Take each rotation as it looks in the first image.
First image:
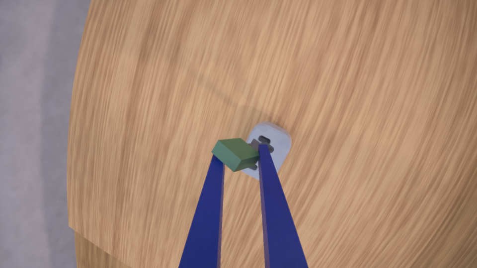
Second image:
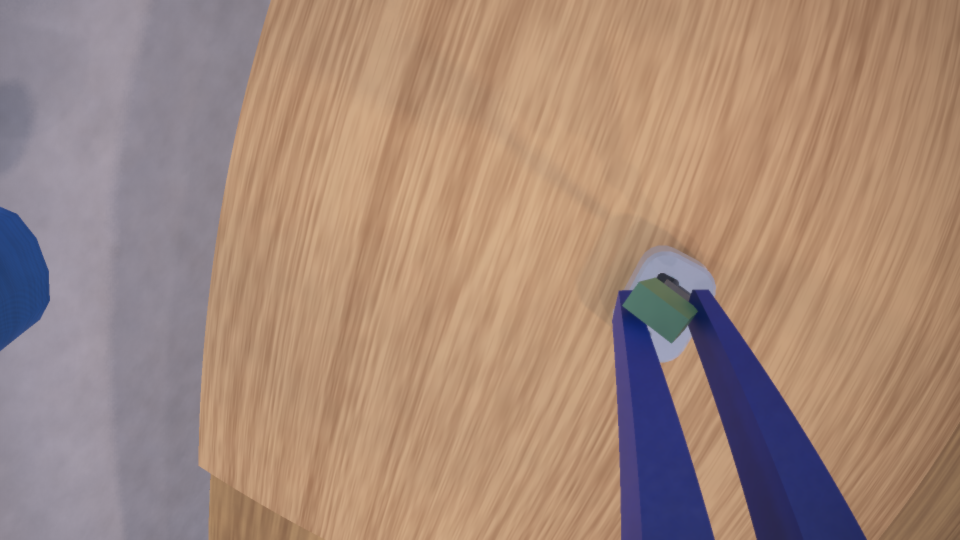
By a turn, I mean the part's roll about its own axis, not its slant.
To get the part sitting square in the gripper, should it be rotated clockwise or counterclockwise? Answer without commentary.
Counterclockwise
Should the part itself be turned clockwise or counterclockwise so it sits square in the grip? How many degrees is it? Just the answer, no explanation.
34° counterclockwise
